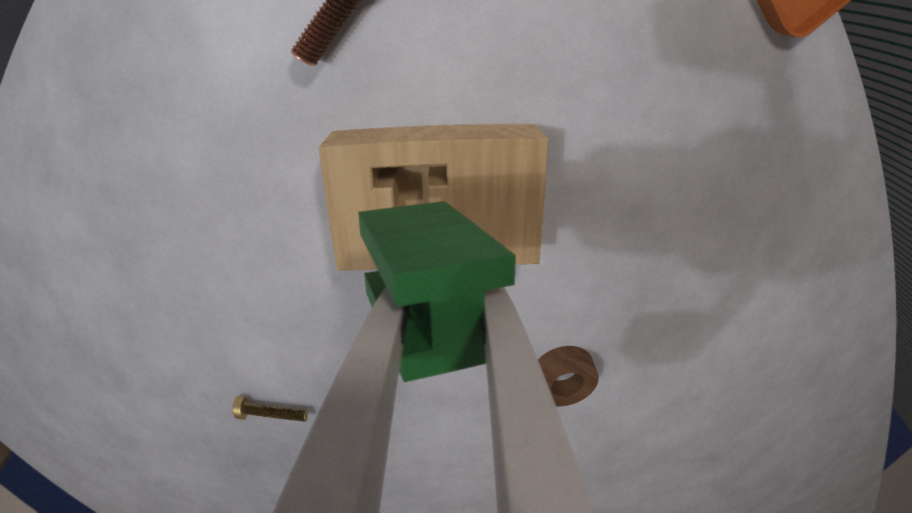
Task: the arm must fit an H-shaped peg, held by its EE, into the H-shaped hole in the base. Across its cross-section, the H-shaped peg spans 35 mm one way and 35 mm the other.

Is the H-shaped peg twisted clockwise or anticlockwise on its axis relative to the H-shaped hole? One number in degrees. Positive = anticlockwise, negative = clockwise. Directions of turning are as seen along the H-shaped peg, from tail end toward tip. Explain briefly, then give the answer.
Across its tip, its midline runs from x=362, y=254 to x=445, y=241
Matched to the H-shaped hole, that would run from x=362, y=255 to x=445, y=240
So it's rolled about 2° clockwise
So: -2

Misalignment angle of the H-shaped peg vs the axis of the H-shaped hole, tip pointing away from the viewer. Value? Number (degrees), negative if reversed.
11

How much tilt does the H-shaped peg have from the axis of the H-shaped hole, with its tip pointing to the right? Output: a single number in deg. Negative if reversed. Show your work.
Tip at x=404, y=247
50 mm back along its center line: x=445, y=302
If it were straight, that would be at x=395, y=326
The difference has a component of 46.1 px to the right
At about 3.25 px/mm, that's 46.1 / 3.25 = 14.2 mm
Its tail end leans asin(14.2 / 50) = 16° that way, so its tip points to the left
So: -16
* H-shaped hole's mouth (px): x=411, y=201
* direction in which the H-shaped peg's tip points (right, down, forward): [-0.34, -0.35, 0.87]
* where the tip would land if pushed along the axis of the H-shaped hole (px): x=410, y=203
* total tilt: 20 degrees
